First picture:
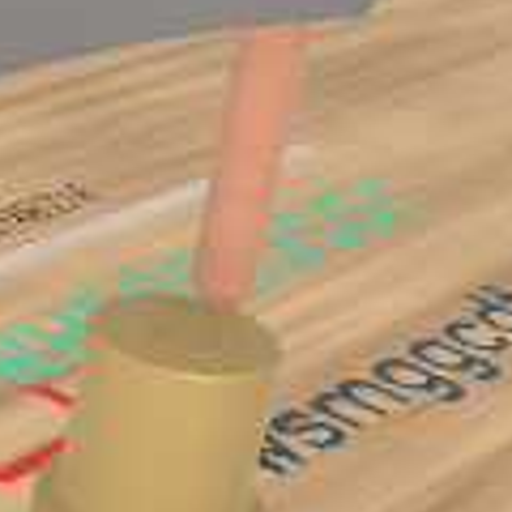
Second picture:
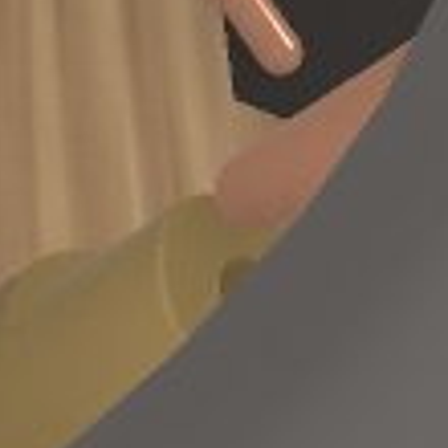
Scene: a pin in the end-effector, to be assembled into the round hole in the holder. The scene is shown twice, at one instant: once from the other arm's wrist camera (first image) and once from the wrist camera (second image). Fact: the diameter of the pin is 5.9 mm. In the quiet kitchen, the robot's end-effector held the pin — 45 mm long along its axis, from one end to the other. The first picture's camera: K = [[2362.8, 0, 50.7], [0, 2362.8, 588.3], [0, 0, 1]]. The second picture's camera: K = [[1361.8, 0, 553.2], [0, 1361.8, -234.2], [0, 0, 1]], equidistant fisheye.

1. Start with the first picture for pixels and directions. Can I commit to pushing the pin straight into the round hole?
No. Shift the pin 2.3 mm left and 6.9 mm closer to the camera. Then push it straight in.

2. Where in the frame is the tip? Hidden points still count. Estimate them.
(217, 306)

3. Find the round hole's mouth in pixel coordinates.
(184, 332)

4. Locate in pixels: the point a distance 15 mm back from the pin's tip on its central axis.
(250, 146)

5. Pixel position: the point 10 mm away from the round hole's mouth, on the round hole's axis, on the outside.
(206, 225)

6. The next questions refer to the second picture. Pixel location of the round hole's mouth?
(254, 299)

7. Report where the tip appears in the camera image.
(229, 206)

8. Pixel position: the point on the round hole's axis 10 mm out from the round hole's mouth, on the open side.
(353, 243)

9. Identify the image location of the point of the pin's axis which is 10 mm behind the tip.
(325, 147)

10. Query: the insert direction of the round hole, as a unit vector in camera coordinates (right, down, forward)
[-0.77, 0.56, 0.29]

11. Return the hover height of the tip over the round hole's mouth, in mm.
0.1

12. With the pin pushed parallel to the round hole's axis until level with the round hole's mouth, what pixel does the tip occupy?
(228, 207)

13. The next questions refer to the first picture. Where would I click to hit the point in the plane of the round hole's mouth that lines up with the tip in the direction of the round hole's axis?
(217, 307)
